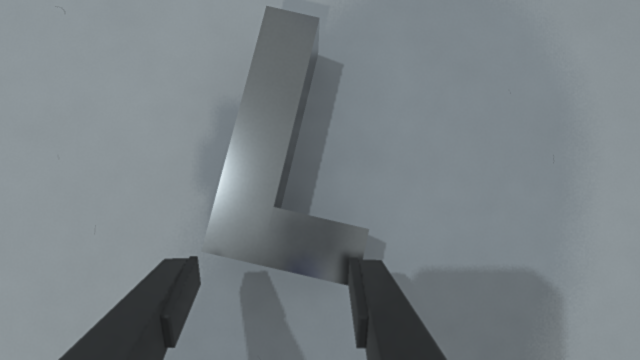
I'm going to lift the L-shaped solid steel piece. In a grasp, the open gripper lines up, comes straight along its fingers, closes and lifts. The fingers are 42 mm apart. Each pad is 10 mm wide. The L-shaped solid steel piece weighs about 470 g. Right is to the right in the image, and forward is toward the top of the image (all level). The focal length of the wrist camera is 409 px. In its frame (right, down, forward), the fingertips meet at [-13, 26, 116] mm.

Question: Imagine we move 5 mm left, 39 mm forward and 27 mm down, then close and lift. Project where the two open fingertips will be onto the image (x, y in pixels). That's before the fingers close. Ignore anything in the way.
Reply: [210, 152] and [327, 153]

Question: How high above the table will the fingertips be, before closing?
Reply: 12 mm

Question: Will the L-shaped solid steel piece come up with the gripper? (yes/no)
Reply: yes
